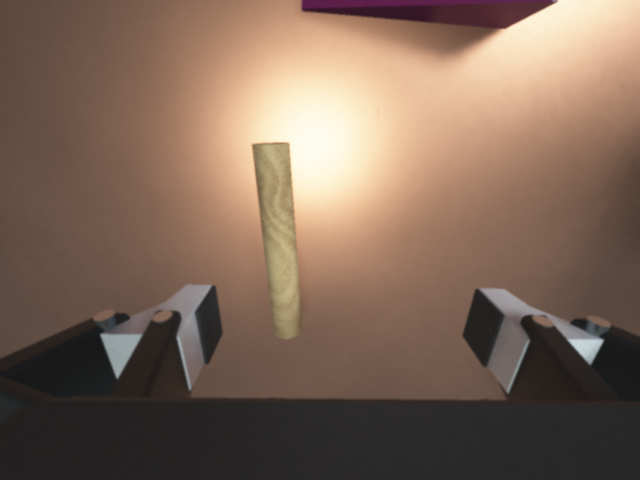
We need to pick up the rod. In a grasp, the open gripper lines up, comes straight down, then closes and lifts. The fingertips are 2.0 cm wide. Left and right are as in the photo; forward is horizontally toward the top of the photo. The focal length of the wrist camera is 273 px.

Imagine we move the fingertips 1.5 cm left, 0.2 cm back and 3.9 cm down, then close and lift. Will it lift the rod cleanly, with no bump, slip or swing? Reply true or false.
false
